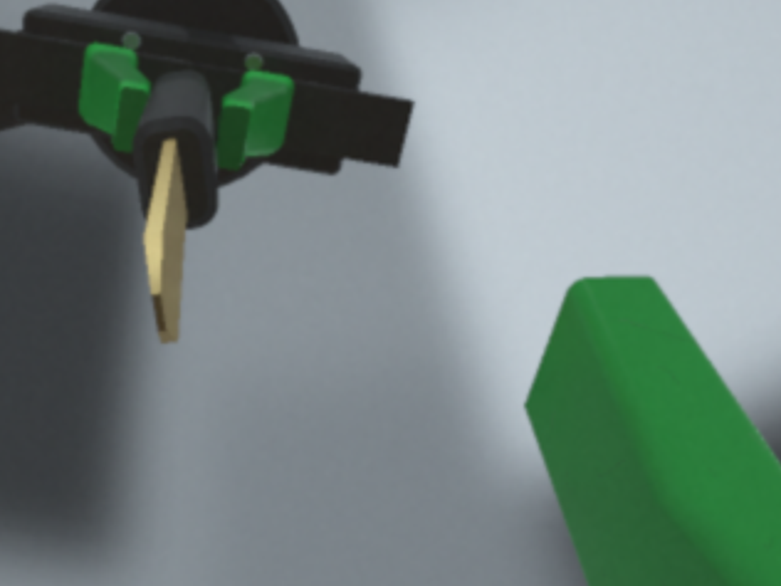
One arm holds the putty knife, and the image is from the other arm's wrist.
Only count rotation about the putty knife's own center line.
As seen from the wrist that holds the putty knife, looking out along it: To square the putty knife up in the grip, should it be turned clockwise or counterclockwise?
Counterclockwise
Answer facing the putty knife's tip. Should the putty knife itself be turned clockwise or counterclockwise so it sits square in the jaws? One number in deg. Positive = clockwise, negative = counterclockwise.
18
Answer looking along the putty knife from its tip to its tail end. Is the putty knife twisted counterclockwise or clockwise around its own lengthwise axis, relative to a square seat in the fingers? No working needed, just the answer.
Counterclockwise
